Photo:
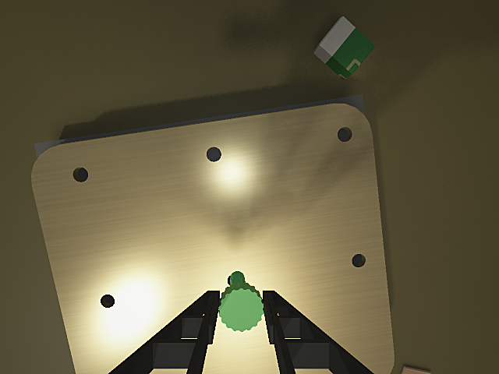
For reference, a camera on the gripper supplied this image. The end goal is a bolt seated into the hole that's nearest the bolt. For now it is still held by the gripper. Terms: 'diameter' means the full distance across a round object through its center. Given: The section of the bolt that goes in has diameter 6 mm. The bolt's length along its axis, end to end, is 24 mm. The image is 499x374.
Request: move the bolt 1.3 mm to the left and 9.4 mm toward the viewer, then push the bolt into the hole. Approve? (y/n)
No. That move goes the wrong way. Swing the bolt's back end 2 degrees to the left, pivoting on its tip. Shift the bolt 1.3 mm to the left and 9.4 mm away from the viewer. Then push it straight in.

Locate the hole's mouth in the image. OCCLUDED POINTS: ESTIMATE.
(234, 280)

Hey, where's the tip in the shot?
(237, 277)

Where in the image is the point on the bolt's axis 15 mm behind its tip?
(239, 296)

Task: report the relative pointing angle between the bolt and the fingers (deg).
7

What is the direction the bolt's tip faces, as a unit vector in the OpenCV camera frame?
[-0.07, -0.10, 0.99]

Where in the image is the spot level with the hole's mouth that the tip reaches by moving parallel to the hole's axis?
(236, 261)
